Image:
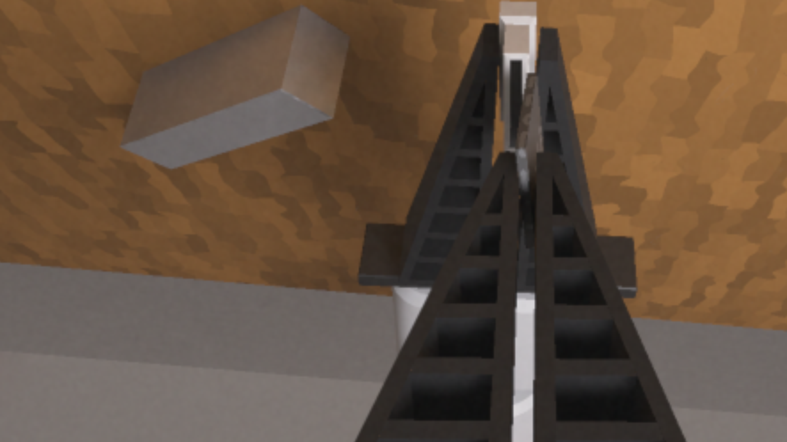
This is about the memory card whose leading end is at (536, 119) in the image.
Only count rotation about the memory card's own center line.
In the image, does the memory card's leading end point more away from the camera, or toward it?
away

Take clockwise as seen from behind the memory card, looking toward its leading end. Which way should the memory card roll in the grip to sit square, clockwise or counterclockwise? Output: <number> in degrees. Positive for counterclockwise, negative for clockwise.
-6
